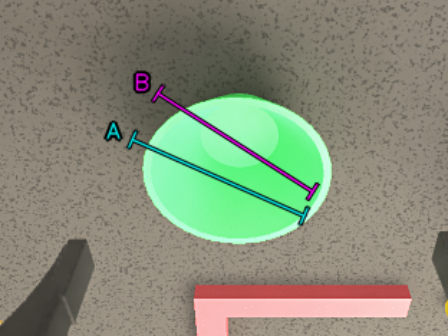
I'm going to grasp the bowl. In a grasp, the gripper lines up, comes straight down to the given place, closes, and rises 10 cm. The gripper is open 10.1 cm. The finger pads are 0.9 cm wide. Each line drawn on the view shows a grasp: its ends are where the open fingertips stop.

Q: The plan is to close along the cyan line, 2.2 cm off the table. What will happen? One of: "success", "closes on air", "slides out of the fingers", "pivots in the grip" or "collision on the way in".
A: success
